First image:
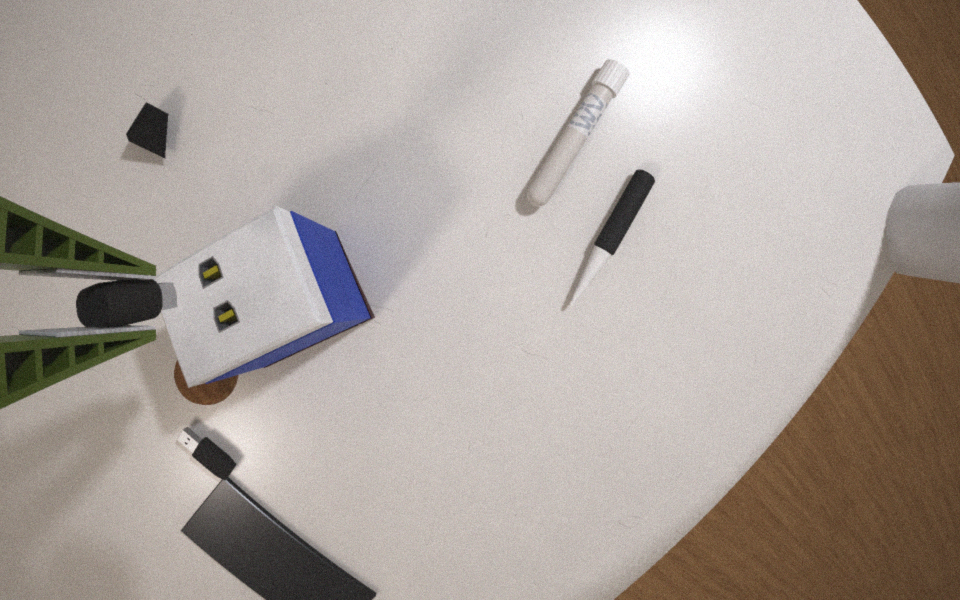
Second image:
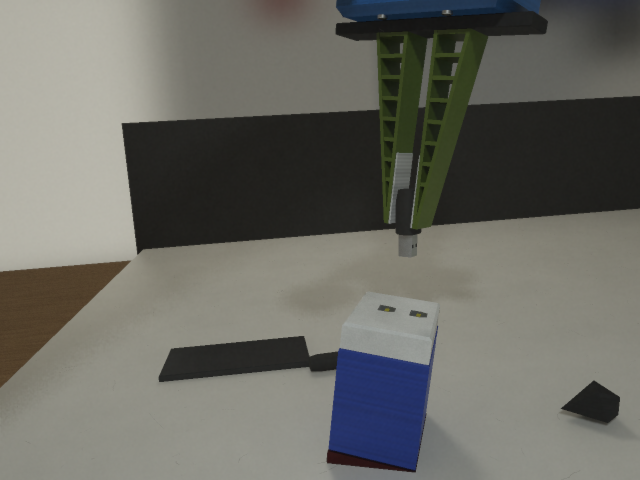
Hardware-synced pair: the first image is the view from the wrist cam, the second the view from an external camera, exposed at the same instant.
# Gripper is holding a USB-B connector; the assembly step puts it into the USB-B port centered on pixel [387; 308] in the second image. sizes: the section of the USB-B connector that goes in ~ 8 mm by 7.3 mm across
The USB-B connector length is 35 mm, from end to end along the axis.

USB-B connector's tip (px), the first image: (166, 294)
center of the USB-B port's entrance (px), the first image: (224, 315)
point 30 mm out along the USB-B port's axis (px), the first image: (177, 318)
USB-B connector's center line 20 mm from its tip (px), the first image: (127, 301)
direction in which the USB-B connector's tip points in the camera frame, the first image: [-0.04, -0.10, 0.99]
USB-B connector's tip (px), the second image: (408, 255)
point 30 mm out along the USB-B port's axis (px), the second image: (393, 255)
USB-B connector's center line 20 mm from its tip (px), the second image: (408, 218)
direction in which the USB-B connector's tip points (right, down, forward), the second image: [0.02, 0.98, 0.18]
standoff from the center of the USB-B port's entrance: 30.8 mm
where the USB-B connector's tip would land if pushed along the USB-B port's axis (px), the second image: (401, 311)
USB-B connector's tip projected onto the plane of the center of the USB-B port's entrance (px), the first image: (216, 296)
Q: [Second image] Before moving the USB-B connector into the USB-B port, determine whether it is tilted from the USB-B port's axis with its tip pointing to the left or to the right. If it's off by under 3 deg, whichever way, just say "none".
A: right
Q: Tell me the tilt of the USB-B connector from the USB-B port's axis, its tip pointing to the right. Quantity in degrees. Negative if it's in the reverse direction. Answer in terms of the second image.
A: 6
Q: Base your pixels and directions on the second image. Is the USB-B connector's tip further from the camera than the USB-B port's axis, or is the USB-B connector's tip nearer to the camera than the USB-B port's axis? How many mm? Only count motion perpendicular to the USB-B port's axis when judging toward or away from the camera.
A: 0.4 mm nearer
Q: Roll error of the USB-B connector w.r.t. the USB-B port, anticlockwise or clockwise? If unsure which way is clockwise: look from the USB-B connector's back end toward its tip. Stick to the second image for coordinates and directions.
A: clockwise
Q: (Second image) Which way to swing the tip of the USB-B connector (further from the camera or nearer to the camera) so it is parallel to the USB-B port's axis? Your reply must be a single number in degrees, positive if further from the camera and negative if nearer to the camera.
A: 1
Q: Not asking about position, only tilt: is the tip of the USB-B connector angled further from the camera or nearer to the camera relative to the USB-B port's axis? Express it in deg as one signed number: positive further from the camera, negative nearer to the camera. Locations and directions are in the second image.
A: -1
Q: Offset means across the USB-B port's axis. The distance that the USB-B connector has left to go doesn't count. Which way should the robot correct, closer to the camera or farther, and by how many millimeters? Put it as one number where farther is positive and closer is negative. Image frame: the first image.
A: -3.5 mm
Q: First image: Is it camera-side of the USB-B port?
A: No.
